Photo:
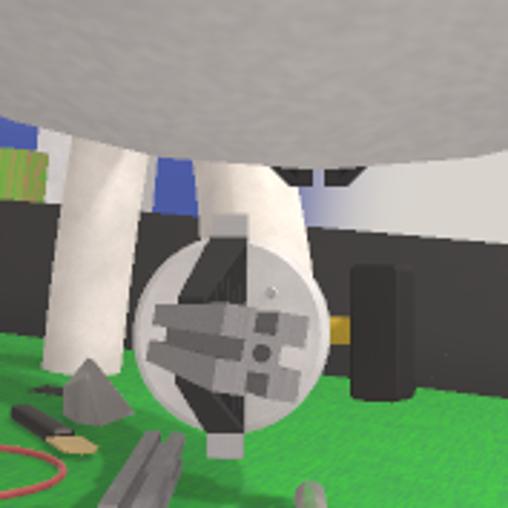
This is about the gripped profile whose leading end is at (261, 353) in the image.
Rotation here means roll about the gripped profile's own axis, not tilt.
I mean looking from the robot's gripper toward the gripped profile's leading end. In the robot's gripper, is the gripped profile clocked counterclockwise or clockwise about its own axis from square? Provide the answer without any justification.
counterclockwise
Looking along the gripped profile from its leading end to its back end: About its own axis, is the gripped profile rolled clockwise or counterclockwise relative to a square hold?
clockwise
